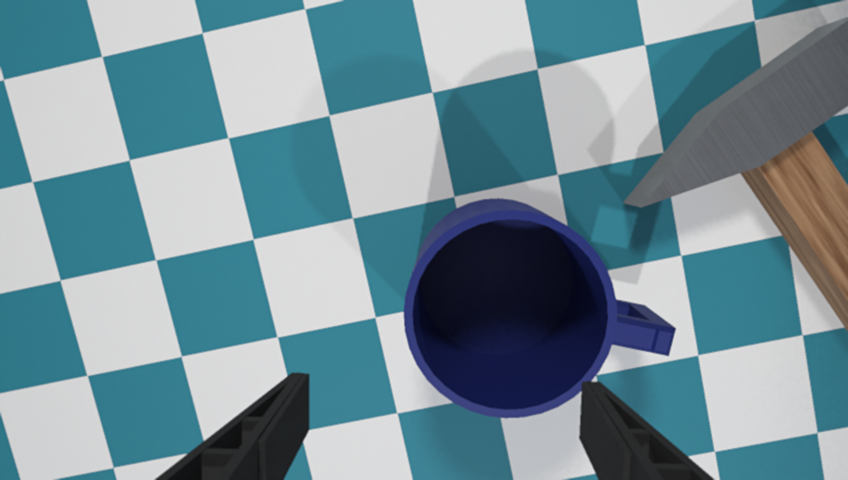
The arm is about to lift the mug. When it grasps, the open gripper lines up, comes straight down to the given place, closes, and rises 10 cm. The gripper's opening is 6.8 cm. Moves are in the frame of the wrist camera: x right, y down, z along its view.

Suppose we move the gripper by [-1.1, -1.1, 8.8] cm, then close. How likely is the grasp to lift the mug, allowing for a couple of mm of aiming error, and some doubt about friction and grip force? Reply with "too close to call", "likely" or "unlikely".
too close to call

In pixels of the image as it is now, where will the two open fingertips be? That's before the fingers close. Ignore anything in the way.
[321, 318] and [496, 322]

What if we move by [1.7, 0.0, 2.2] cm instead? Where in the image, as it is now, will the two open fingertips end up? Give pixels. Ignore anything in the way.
[383, 382] and [623, 389]

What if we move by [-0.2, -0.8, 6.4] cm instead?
[335, 333] and [529, 338]

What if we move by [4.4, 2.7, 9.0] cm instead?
[462, 412] and [638, 418]

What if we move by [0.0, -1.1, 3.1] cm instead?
[327, 340] and [555, 346]

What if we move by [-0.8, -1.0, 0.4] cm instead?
[280, 357] and [543, 365]

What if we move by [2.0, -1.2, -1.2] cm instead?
[385, 361] and [678, 370]
